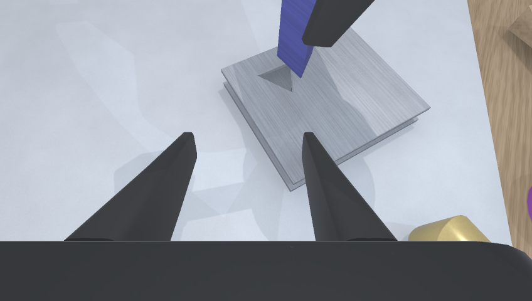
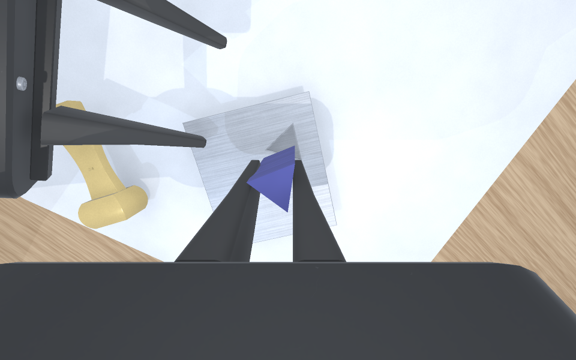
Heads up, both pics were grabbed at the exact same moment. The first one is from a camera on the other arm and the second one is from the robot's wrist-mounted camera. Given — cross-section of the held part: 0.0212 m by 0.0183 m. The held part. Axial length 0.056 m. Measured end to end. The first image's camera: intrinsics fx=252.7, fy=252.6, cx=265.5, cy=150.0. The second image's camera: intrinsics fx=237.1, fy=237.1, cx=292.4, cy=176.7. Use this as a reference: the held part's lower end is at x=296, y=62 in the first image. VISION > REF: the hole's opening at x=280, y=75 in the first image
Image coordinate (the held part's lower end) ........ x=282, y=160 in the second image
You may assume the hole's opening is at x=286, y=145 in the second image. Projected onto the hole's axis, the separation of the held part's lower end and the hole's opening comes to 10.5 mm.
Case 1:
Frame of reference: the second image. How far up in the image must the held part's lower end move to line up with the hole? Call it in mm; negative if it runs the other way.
8.6
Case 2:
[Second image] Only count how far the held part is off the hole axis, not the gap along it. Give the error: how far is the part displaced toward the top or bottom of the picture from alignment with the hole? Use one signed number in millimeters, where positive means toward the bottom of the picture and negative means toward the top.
+8.6 mm
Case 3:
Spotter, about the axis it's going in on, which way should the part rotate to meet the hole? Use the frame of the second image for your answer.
Counterclockwise
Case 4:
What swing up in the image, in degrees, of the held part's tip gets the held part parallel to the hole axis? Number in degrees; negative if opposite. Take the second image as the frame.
0
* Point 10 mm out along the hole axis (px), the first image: x=281, y=63
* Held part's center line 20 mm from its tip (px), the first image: x=302, y=33
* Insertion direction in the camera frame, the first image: [-0.02, 0.43, 0.90]
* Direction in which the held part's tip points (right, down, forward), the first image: [-0.03, 0.42, 0.91]
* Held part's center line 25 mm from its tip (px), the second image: x=280, y=169
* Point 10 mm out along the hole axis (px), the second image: x=286, y=147
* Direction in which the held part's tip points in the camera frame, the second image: [0.01, -0.25, 0.97]
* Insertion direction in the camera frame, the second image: [0.00, -0.25, 0.97]
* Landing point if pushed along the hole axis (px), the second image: x=283, y=157
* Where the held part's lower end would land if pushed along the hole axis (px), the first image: x=294, y=74
